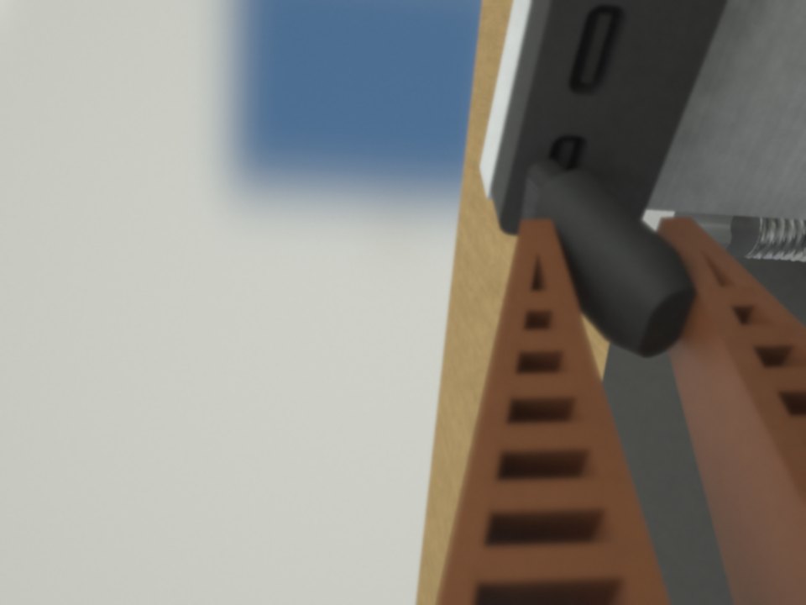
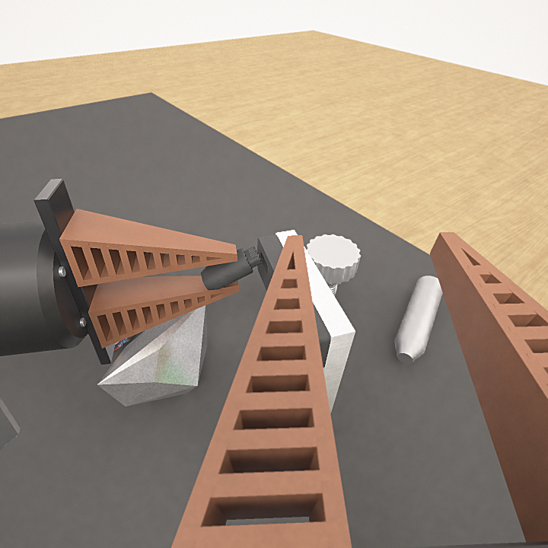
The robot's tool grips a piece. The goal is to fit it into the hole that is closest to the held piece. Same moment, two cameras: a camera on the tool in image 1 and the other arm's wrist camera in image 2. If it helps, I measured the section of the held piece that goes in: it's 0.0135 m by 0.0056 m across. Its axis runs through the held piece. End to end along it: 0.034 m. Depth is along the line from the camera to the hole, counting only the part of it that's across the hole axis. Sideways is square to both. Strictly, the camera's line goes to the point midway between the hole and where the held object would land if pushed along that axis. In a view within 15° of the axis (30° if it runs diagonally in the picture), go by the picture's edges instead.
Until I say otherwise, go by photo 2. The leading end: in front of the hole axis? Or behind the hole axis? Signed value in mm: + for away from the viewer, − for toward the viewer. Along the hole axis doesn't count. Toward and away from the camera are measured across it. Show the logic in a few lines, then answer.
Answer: Photo 2: leading end at [257, 254], hole at [263, 262]
Photo 1: leading end at [537, 193], hole at [562, 172]
Let g be the gap along the axis, d the offset away from photo 2's camera, and s the offset downward in photo 2
s ≈ -5.1 mm
In photo 2 it looks 2.6 mm out along the axis: 0.97 g + 0.23 d = 2.6
In photo 1 it looks 1.8 mm out along the axis: 0.57 g + 0.81 d - 0.14 s = 1.8
Solving: g = 2.8 mm, d = -0.7 mm
So: -0.7

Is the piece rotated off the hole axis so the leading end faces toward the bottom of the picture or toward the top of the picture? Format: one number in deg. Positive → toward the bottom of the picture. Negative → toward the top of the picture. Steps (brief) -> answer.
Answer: Leading end at [257, 254]
30 mm back along its center line: [211, 277]
If it were straight, that would be at [205, 263]
The difference has a component of 15.2 px toward the bottom of the picture
At about 1.77 px/mm, that's 15.2 / 1.77 = 8.6 mm
Its tail end leans asin(8.6 / 30) = 17° that way, so its leading end points toward the top of the picture
So: -17

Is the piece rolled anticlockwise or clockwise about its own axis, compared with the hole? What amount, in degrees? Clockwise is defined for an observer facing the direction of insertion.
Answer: 6 degrees anticlockwise

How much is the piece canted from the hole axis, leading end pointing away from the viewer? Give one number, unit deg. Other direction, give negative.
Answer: -14

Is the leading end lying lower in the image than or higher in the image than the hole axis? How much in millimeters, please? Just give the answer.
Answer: 5.1 mm higher

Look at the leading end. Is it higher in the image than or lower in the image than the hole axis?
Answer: Higher

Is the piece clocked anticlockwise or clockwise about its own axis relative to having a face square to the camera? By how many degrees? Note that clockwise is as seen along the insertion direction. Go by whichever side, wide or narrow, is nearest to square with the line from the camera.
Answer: 36 degrees clockwise
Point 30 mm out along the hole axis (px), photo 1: [606, 286]
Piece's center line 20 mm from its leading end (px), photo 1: [606, 263]
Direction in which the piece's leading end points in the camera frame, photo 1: [-0.42, -0.63, 0.66]
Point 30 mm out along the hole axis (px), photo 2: [212, 271]
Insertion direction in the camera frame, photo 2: [0.95, -0.18, 0.25]
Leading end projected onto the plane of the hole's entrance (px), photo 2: [262, 253]
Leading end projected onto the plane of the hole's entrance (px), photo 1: [534, 184]

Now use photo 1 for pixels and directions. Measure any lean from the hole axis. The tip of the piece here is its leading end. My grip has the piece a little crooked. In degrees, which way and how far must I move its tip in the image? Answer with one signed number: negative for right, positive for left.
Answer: -19°
